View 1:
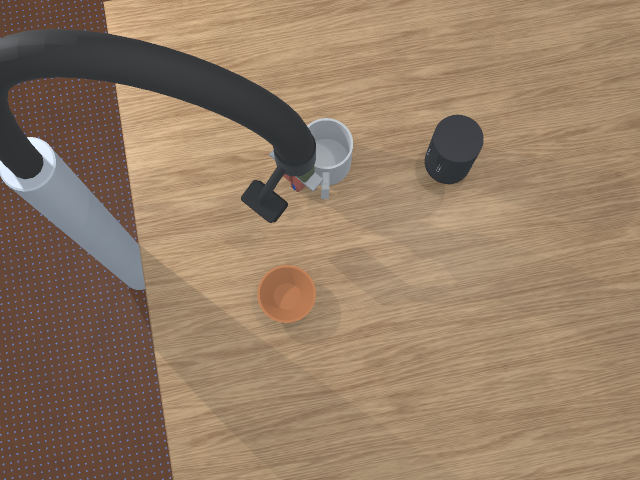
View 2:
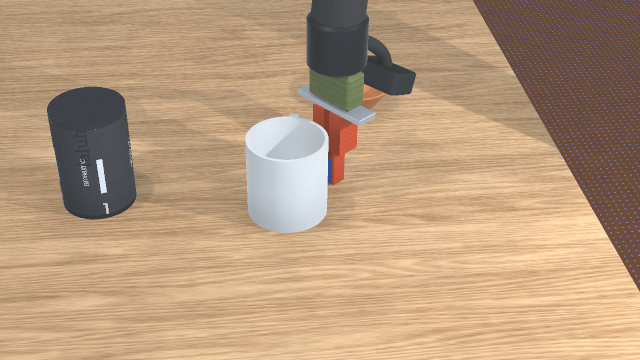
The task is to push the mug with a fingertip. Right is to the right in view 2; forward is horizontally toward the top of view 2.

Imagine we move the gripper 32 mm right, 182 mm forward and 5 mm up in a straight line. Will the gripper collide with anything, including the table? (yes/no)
yes
